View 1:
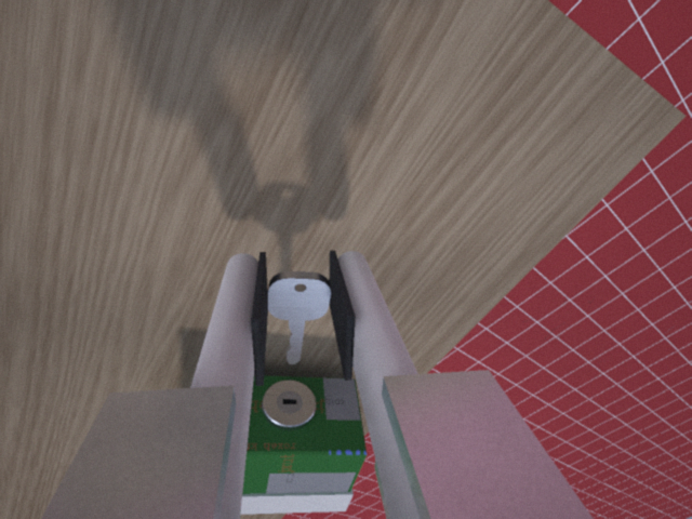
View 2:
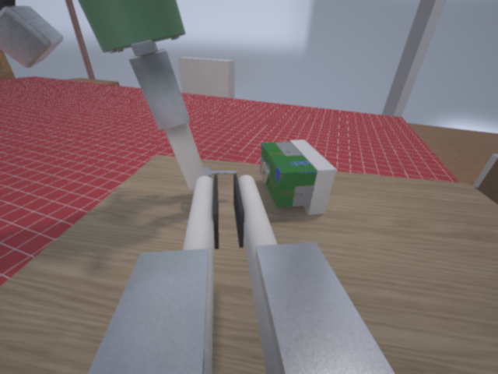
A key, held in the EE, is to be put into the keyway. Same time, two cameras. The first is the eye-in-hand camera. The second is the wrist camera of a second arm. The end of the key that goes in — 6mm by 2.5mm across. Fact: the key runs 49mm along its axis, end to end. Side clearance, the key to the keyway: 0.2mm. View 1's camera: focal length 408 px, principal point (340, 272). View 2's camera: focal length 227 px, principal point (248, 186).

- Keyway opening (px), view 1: (289, 401)
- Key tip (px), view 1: (292, 361)
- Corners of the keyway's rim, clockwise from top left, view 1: (282, 399), (296, 399), (296, 404), (282, 404)
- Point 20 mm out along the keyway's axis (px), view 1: (295, 374)
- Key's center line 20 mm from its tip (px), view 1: (295, 331)
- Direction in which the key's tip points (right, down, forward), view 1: [-0.14, 0.72, 0.68]
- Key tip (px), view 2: (236, 173)
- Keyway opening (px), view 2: (264, 172)
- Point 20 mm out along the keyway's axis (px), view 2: (246, 173)
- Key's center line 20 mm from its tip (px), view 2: (218, 173)
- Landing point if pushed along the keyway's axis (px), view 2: (264, 171)
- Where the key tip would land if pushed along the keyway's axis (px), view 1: (283, 407)
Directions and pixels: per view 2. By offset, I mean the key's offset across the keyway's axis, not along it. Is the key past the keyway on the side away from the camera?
No
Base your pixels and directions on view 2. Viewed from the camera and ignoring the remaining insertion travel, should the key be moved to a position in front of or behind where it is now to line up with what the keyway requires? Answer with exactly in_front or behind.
behind
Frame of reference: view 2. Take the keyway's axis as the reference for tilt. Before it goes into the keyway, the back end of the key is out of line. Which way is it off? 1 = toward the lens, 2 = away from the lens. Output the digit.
1
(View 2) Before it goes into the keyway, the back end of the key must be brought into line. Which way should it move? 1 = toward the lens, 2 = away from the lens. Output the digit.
2
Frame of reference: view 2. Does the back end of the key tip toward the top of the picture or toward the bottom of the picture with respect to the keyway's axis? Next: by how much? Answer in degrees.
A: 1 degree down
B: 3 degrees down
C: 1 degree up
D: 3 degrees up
D
